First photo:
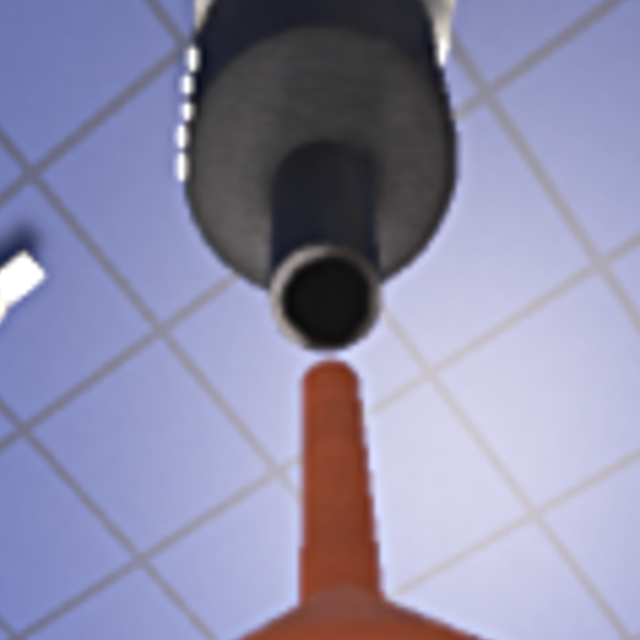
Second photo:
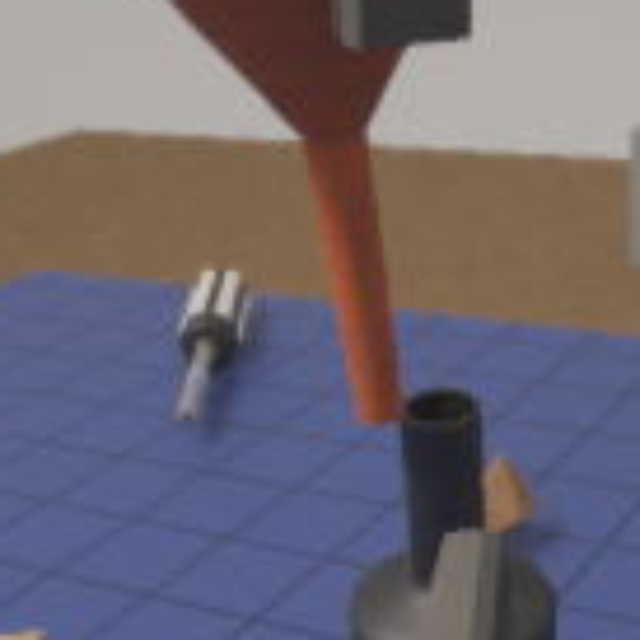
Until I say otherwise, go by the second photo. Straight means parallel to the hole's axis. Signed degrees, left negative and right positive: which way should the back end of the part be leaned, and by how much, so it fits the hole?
+4°

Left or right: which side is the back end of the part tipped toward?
Left

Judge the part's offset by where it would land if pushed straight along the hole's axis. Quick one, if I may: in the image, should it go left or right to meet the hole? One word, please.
right

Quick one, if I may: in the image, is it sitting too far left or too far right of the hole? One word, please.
left

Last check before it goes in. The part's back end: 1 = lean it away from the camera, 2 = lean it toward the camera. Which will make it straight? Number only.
1

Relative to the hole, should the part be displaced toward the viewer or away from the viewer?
Away from the viewer

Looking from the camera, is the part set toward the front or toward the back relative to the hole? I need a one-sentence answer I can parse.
It is set toward the front.
